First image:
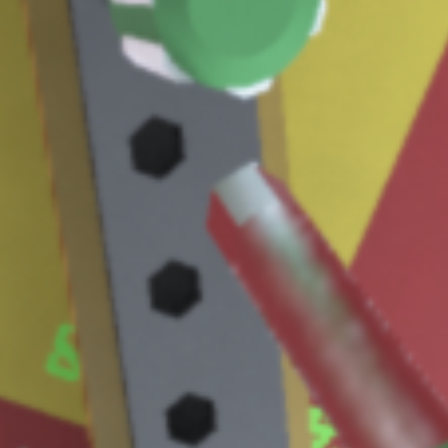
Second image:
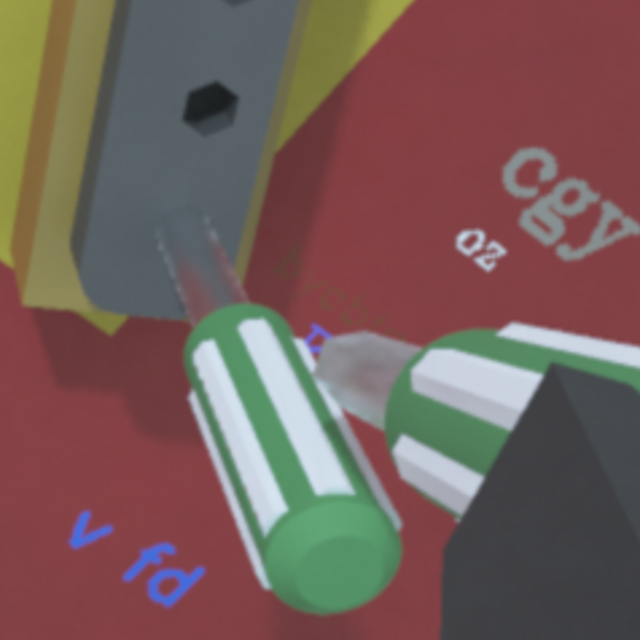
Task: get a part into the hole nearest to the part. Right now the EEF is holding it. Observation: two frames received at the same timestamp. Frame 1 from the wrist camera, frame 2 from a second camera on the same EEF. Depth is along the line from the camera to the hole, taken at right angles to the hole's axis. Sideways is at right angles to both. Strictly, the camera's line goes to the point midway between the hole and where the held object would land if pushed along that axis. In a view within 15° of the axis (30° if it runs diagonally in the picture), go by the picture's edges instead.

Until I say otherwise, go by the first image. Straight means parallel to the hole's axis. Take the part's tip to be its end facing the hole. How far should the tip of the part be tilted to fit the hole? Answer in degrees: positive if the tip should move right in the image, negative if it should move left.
+12°
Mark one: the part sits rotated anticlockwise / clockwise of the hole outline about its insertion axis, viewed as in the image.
clockwise
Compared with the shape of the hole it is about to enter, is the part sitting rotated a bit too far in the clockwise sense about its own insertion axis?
Yes
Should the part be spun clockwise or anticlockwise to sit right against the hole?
anticlockwise
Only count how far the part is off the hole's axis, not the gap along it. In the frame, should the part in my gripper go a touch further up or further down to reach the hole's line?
down
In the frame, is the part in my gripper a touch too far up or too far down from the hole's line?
up
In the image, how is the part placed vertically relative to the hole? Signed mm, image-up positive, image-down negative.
+1.8 mm
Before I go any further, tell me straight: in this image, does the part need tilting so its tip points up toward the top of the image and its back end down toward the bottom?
No
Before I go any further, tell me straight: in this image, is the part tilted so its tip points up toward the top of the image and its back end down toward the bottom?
Yes
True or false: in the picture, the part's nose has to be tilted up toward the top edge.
False
